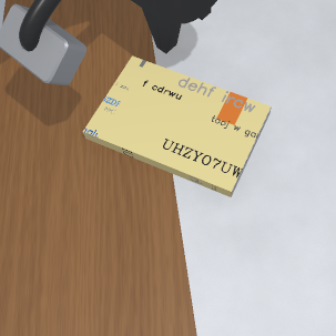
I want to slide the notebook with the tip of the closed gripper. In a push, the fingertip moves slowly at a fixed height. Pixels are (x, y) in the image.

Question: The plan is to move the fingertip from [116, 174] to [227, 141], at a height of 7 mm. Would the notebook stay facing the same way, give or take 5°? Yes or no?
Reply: No
